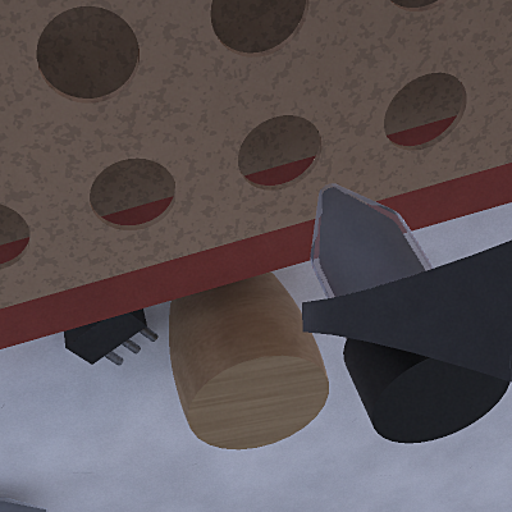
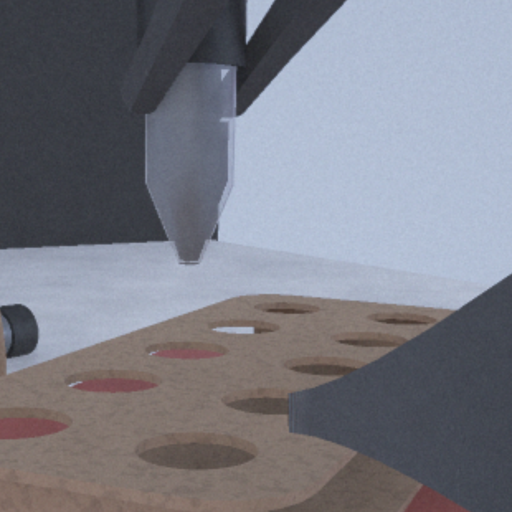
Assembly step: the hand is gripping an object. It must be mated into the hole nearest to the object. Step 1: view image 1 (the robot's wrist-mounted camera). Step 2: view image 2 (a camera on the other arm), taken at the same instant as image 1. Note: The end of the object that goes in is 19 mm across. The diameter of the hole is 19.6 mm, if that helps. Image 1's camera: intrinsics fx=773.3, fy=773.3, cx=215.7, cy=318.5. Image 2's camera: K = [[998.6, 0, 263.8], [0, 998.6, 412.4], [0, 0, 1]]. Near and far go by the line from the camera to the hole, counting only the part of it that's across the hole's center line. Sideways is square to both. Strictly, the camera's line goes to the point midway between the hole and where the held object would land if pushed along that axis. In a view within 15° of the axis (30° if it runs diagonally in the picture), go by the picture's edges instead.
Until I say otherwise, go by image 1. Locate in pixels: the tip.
(329, 193)
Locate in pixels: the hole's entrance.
(280, 154)
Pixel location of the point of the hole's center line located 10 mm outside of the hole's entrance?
(292, 179)
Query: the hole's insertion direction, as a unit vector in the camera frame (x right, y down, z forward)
[-0.22, -0.70, 0.68]
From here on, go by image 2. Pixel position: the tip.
(189, 263)
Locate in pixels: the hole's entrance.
(187, 349)
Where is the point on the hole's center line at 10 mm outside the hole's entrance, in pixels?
(187, 307)
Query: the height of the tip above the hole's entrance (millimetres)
21 mm
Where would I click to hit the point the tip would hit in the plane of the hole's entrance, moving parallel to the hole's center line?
(188, 355)
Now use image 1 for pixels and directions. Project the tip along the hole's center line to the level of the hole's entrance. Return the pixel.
(300, 138)
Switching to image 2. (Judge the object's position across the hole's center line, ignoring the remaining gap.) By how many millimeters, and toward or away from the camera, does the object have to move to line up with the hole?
6 mm away from the camera.
